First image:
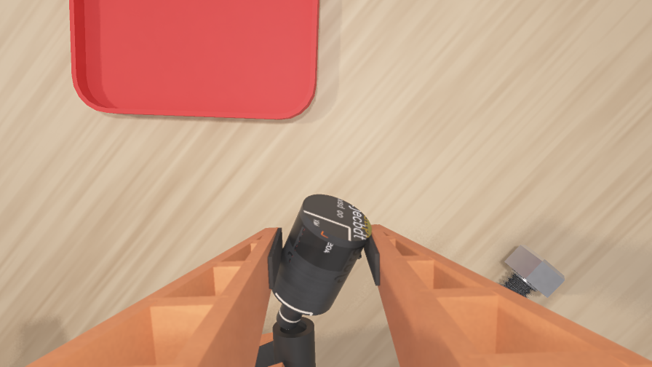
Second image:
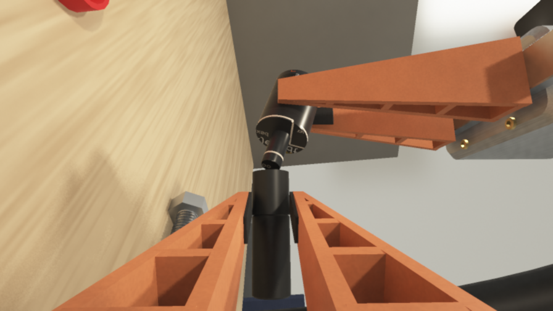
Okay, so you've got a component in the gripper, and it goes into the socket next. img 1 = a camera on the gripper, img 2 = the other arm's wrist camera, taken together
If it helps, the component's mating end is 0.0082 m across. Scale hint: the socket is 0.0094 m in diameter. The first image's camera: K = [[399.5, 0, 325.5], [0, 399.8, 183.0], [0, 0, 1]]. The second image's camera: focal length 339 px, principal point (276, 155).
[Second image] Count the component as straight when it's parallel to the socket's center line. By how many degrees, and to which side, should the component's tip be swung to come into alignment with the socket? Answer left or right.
17 degrees, right
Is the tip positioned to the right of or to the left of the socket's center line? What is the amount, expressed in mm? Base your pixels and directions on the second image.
0.0 mm
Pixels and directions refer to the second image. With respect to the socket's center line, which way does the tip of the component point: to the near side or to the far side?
Near side
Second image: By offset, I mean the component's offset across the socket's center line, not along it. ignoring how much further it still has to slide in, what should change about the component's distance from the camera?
make it farther
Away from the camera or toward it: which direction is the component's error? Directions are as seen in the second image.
Toward the camera.
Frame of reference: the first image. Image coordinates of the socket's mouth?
(293, 326)
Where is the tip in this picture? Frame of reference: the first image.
(286, 320)
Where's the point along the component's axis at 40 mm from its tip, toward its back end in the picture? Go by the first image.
(328, 234)
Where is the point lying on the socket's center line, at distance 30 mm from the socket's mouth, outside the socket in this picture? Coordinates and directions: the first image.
(289, 245)
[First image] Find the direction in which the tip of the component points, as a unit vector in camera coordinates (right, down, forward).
[-0.37, 0.82, 0.43]
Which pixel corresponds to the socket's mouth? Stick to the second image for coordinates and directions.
(270, 172)
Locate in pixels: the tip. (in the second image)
(270, 165)
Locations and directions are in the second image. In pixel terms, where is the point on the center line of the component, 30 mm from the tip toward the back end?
(289, 113)
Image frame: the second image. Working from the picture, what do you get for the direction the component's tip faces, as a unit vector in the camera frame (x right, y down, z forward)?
[-0.27, 0.77, -0.58]
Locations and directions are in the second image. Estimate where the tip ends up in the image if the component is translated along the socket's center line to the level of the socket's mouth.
(270, 171)
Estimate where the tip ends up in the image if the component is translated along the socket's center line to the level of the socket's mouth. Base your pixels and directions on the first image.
(287, 326)
